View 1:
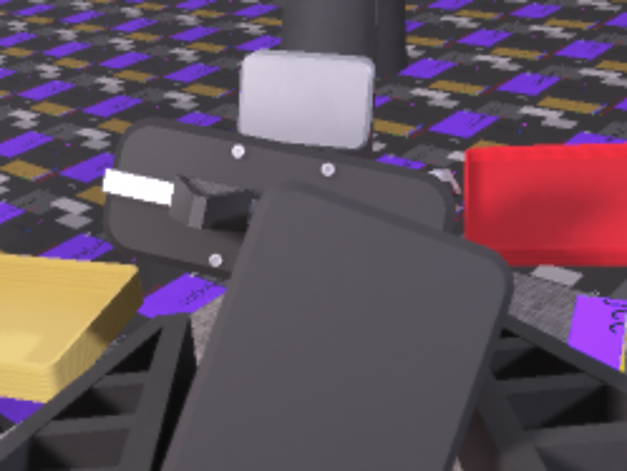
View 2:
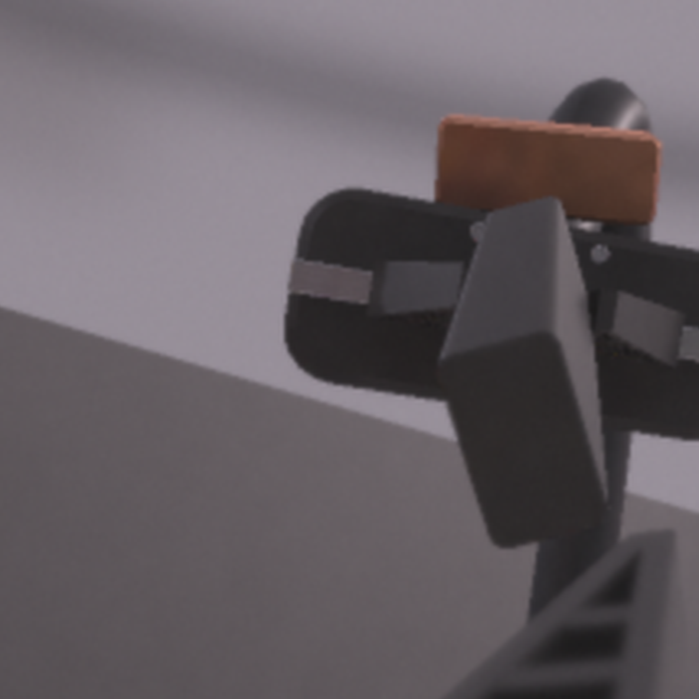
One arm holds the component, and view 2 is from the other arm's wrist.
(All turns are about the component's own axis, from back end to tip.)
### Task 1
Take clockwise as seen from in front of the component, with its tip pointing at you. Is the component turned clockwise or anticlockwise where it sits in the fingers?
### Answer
Anticlockwise
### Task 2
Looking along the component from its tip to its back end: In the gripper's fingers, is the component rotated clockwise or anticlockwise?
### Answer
Anticlockwise
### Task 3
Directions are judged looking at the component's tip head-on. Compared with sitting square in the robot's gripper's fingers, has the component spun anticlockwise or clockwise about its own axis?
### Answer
Anticlockwise
